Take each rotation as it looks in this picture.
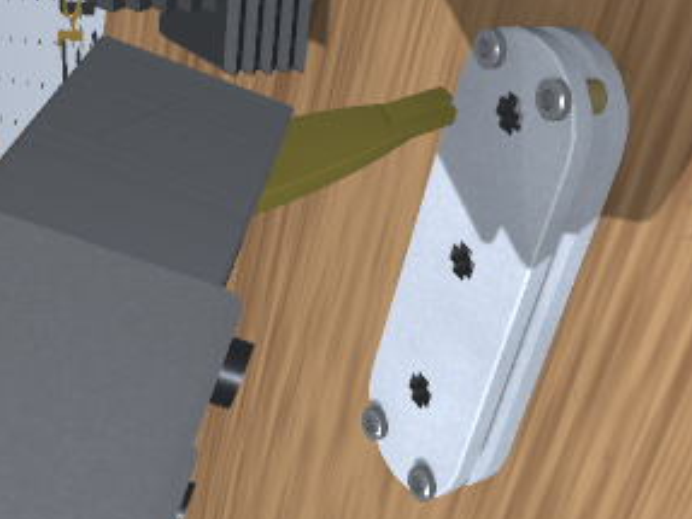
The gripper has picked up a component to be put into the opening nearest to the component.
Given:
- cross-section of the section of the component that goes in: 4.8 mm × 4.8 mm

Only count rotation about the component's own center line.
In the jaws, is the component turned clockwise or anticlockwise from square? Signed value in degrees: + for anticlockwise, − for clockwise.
1
